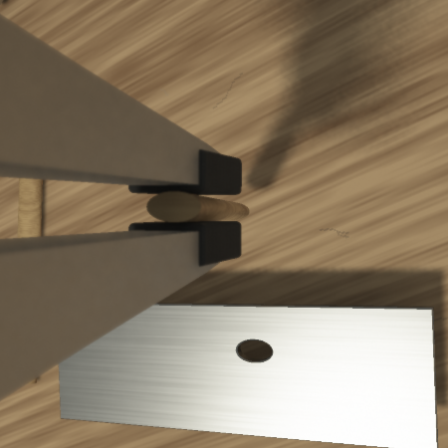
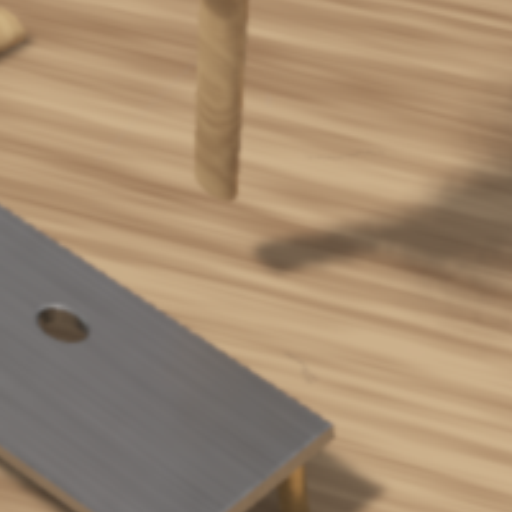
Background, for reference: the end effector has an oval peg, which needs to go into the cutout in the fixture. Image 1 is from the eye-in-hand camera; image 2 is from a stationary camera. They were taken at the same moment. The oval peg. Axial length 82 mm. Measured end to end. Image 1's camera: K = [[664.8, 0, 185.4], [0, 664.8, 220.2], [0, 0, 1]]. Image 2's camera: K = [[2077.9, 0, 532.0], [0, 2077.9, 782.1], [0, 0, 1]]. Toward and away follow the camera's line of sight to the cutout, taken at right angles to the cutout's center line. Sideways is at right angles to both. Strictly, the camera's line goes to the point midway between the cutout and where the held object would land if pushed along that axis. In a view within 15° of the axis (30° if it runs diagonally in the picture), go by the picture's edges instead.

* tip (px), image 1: (233, 211)
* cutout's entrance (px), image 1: (254, 351)
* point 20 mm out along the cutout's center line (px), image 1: (233, 366)
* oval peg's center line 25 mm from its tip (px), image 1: (220, 210)
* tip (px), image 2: (215, 183)
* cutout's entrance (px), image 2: (62, 323)
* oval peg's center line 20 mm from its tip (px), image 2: (219, 98)
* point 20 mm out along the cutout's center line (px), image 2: (41, 230)
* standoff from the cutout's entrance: 1 mm
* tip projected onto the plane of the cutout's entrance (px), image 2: (216, 187)
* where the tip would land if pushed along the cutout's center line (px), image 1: (234, 211)

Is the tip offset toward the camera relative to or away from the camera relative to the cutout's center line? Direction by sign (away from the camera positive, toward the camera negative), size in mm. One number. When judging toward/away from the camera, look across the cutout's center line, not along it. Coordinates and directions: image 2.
28

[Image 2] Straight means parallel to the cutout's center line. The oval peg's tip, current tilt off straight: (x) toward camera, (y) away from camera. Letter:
y

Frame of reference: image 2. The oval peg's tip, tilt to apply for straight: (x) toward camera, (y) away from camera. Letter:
x

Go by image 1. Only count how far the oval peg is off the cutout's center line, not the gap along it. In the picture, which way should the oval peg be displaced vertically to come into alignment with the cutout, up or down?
Down
